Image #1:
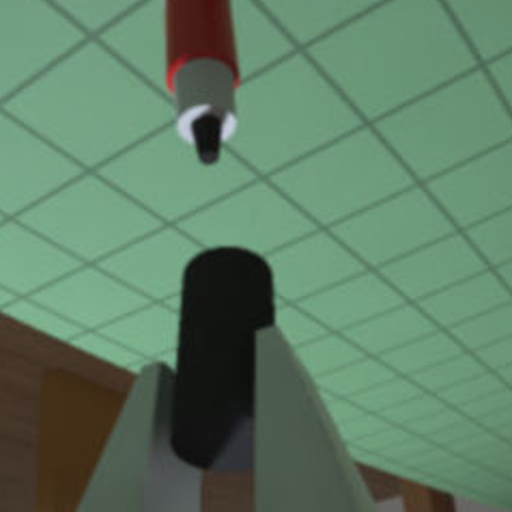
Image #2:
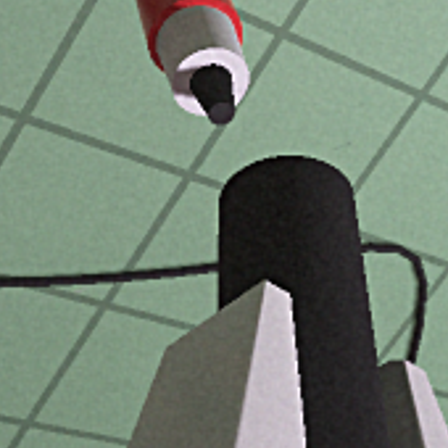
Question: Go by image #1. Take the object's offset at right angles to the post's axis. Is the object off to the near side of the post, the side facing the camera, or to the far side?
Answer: far
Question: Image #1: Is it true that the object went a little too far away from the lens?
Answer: Yes
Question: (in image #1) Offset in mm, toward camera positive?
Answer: -4.3 mm
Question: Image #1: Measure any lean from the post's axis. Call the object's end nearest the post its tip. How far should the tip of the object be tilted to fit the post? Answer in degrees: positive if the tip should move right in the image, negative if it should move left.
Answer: -4°
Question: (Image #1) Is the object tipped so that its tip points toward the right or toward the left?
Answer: Its tip points toward the right.
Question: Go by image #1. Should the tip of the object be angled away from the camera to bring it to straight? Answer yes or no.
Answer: no
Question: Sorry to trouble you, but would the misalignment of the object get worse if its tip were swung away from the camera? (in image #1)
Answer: Yes
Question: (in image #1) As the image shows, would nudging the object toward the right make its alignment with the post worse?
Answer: Yes
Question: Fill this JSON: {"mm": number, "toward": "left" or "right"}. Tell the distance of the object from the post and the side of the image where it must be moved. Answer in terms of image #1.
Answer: {"mm": 1.9, "toward": "left"}
